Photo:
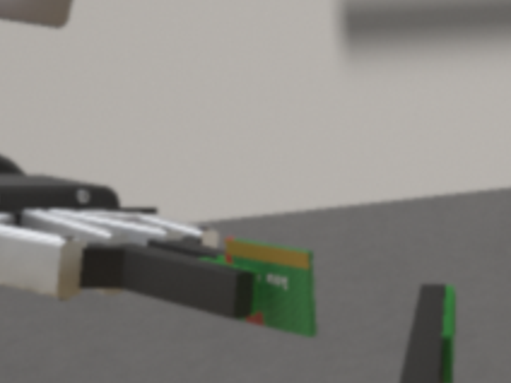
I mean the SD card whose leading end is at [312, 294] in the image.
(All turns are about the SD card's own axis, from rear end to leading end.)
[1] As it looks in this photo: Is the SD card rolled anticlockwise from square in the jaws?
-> yes

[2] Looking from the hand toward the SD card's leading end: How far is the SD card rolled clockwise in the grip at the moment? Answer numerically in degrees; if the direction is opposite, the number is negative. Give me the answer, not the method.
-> 10.7
